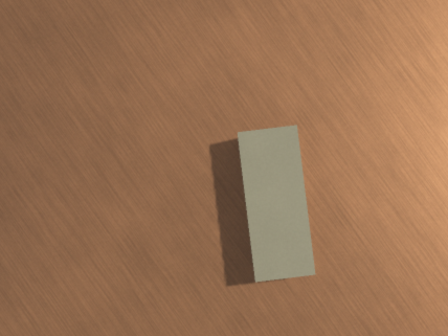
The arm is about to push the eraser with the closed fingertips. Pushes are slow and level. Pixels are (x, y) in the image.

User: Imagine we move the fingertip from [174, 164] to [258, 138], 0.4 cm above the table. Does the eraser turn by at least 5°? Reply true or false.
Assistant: true

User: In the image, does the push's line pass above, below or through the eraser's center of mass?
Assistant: Above it

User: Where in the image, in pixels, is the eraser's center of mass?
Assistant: [276, 203]
